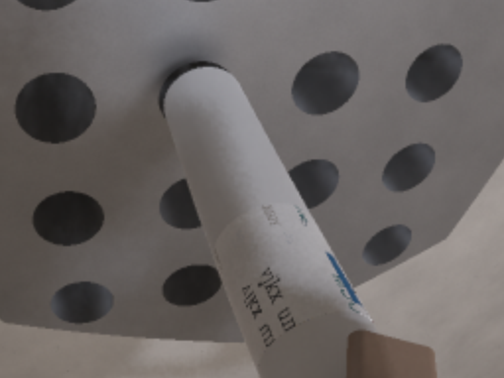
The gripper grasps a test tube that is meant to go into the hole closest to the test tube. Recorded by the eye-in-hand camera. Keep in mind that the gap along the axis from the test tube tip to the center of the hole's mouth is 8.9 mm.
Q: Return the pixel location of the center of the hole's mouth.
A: (197, 96)
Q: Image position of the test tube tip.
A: (202, 101)
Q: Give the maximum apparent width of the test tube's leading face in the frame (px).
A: 72 px
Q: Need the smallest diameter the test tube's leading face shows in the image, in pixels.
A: 60 px
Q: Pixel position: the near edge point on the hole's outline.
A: (183, 65)
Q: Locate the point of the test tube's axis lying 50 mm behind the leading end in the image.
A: (253, 217)
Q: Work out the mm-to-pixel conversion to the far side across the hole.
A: 2.8
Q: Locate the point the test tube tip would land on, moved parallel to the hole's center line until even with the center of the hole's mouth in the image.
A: (195, 84)
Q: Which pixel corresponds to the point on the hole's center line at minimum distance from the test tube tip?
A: (205, 112)
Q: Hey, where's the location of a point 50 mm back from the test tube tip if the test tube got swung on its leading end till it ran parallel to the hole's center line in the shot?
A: (260, 220)
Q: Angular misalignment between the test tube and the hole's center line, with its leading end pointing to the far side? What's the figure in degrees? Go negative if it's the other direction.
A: 2
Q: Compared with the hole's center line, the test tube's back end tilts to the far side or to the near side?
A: near side
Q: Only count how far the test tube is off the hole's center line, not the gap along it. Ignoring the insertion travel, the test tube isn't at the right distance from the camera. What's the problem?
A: It's too close to the camera.
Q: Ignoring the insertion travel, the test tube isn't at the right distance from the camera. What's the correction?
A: Move it farther from the camera.
